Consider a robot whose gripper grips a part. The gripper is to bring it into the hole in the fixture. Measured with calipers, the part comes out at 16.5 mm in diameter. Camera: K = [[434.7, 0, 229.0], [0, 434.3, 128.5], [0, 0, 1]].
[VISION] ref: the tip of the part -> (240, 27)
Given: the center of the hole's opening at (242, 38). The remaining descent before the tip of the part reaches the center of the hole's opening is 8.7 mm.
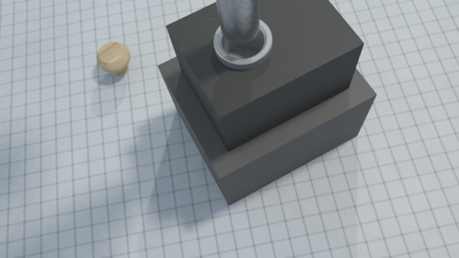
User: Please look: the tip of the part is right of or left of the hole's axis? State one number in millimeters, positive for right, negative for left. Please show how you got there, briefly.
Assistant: Lower end at (240, 27), hole at (242, 38)
Gap along the axis ≈ 8.7 mm
Pushed straight in, it lands at (241, 39)
Its miss has a component of 1.3 px left
Scale that way ≈ 2.27 px/mm
Offset = 1.3 / 2.27 = 0.6 mm
So: -0.6
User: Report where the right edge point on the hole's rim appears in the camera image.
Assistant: (264, 36)
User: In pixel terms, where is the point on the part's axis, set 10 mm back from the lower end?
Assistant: (238, 11)
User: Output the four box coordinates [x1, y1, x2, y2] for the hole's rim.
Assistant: [221, 21, 264, 57]
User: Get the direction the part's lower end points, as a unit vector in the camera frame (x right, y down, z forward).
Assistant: [0.09, 0.40, 0.91]
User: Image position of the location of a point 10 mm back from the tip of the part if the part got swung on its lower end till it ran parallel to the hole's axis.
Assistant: (238, 11)
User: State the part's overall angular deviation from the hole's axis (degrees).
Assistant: 0 deg
